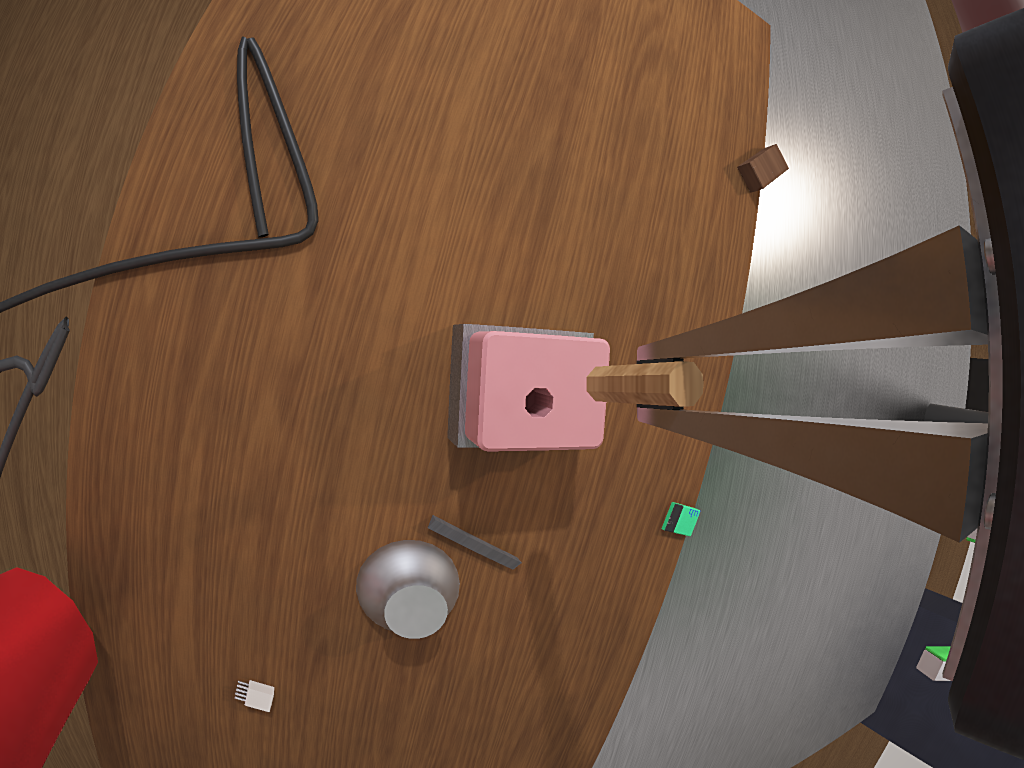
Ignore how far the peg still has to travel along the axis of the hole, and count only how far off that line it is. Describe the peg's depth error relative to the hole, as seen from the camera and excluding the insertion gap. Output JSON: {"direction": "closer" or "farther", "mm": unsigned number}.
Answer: {"direction": "farther", "mm": 5.5}
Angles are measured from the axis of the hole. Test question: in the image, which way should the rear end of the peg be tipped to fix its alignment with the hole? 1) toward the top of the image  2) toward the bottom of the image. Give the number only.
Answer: 2
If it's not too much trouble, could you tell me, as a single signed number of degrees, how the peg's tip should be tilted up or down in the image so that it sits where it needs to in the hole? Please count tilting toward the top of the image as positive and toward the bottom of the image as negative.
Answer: +5°
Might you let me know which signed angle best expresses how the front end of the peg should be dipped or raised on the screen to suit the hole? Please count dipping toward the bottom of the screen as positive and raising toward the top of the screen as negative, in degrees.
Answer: -5°
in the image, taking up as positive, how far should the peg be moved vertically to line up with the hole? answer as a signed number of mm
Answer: -13.6 mm
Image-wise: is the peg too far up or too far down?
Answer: Too far up
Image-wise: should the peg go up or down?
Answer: Down
